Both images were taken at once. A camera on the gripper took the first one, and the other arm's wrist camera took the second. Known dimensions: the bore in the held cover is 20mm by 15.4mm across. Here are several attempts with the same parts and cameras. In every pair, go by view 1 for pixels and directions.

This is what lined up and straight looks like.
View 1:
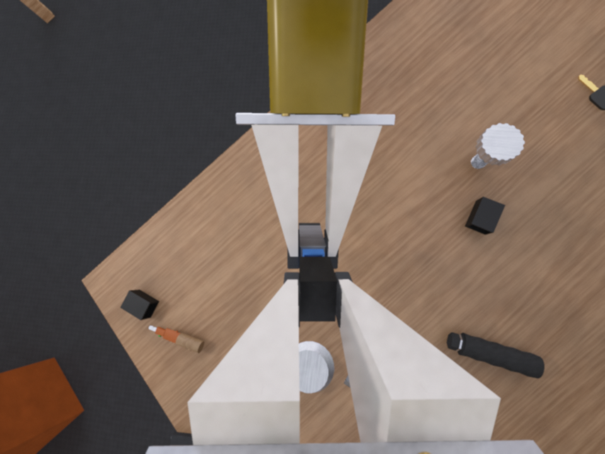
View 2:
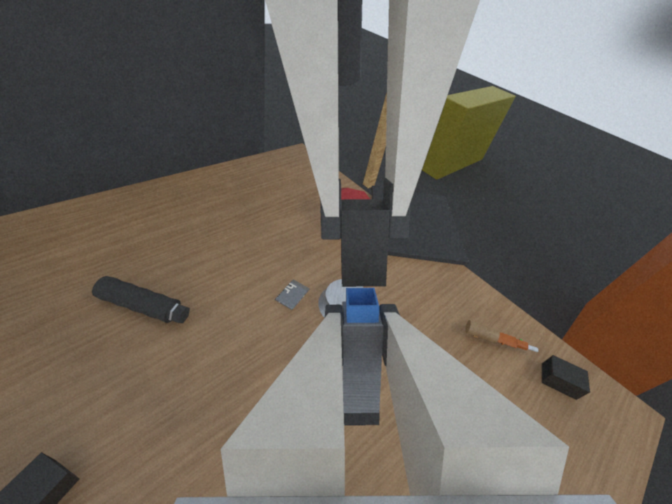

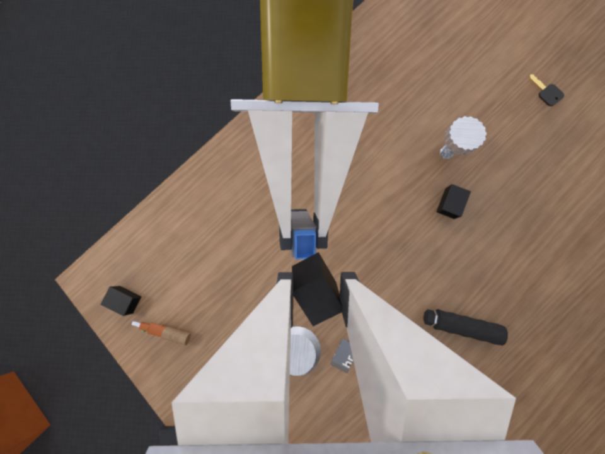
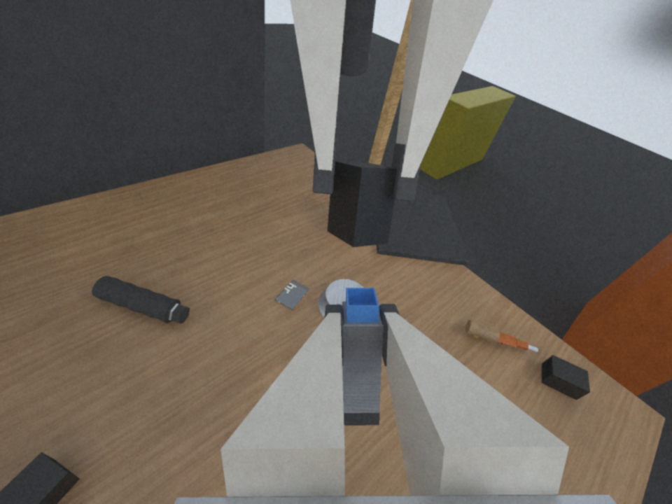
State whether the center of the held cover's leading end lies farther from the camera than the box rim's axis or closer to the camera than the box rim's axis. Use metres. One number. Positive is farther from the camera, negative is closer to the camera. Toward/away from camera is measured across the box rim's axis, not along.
0.0086
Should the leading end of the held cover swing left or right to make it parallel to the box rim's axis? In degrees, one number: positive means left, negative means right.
5.3
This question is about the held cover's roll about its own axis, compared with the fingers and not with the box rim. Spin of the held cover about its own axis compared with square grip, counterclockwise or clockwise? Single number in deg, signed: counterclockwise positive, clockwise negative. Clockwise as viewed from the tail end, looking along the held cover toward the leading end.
29.6
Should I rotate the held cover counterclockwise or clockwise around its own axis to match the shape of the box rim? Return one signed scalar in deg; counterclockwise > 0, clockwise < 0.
-29.6
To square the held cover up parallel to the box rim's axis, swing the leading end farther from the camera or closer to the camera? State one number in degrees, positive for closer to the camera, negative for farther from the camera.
2.0
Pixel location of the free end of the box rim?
(305,246)
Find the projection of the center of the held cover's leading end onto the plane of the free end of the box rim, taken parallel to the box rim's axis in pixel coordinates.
(308,257)
